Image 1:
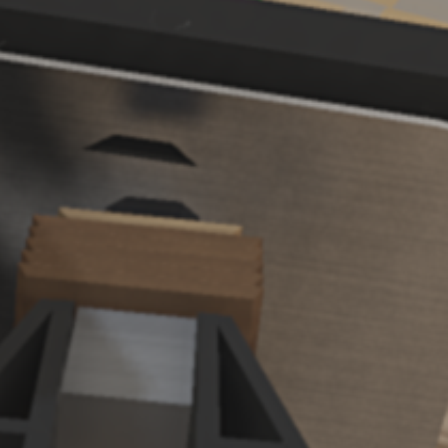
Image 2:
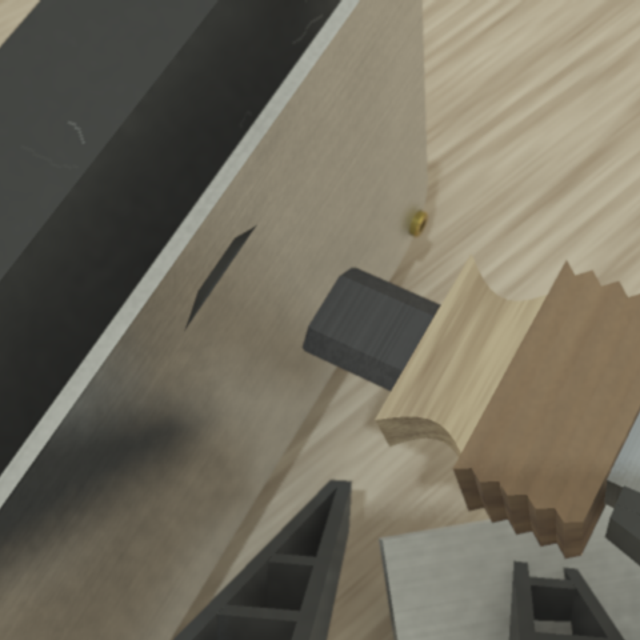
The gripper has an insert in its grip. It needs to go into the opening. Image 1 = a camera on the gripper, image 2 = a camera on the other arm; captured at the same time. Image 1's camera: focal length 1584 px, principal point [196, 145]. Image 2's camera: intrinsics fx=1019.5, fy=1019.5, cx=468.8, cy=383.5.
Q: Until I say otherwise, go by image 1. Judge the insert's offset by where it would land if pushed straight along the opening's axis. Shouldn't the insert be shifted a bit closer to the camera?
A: Yes

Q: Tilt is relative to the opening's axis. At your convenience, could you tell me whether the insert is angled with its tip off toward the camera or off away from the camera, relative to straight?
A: Away

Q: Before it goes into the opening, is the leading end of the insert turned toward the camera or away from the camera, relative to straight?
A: away

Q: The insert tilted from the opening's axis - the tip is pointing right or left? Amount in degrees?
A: right, 1°

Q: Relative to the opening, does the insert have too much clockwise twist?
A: No.

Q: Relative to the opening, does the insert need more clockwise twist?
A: Yes.
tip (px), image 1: [153, 204]
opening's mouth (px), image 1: [141, 148]
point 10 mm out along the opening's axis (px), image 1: [137, 181]
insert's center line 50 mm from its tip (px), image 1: [128, 392]
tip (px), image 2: [325, 303]
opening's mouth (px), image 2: [219, 270]
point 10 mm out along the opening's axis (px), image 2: [288, 303]
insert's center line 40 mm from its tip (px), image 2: [619, 436]
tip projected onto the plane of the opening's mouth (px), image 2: [231, 259]
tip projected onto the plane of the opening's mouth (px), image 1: [158, 158]

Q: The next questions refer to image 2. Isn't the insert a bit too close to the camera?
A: No

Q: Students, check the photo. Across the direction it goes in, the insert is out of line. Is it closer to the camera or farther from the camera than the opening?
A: Farther
